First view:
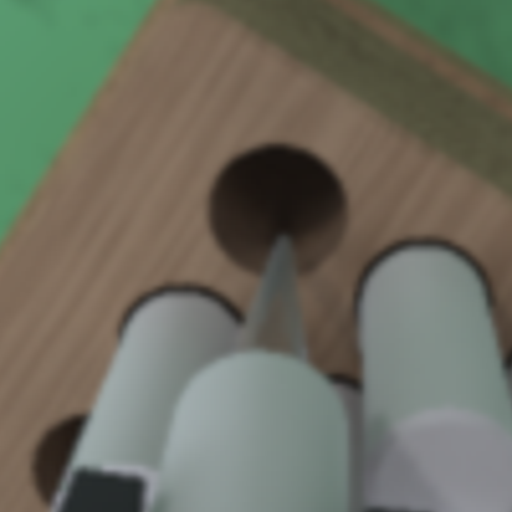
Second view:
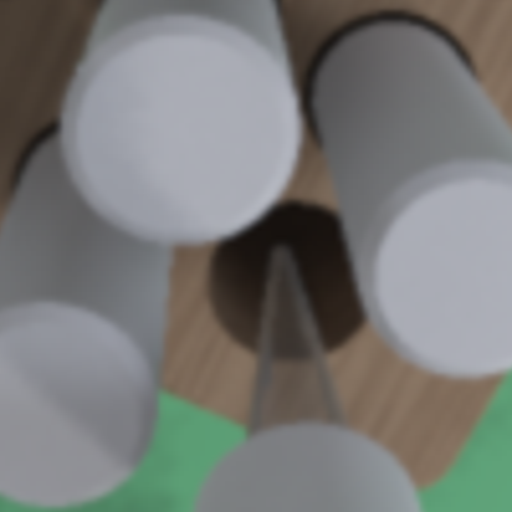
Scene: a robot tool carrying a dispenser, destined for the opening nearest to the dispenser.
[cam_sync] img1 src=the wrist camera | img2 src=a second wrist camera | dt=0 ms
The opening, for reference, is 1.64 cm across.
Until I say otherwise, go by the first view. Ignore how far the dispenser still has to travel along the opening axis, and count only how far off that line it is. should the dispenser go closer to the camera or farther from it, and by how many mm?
closer to the camera, 3.2 mm
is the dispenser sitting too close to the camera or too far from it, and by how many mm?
too far from the camera, 3.2 mm
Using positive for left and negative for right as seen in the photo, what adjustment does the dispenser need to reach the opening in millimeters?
+1.3 mm
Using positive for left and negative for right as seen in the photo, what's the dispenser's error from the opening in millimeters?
-1.3 mm
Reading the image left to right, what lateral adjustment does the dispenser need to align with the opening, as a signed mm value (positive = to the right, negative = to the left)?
-1.3 mm
